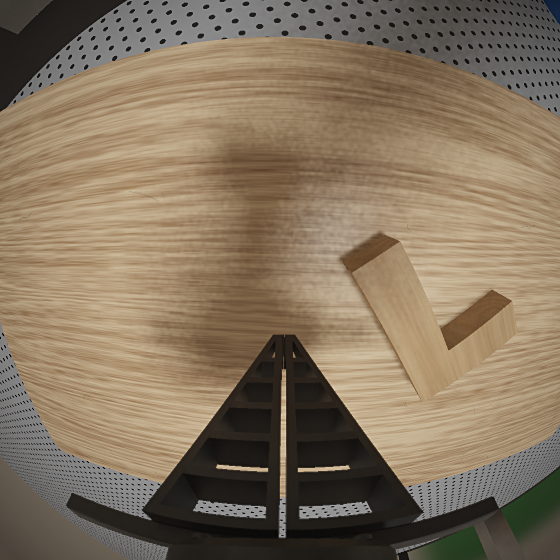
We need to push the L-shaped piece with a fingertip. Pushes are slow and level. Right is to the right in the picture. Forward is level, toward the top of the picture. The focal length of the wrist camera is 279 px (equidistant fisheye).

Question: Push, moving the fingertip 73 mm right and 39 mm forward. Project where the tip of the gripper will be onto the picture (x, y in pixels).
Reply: (423, 268)

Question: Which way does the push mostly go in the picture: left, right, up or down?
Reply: right

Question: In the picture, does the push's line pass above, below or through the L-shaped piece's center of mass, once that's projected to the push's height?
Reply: Above it

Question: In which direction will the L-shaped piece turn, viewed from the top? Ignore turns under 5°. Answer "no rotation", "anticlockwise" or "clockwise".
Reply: clockwise

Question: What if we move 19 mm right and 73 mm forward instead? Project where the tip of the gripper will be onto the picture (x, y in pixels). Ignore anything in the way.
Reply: (326, 194)

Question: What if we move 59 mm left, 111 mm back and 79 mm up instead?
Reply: (182, 549)

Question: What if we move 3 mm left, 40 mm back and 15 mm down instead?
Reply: (279, 381)

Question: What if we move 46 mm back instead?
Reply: (283, 403)
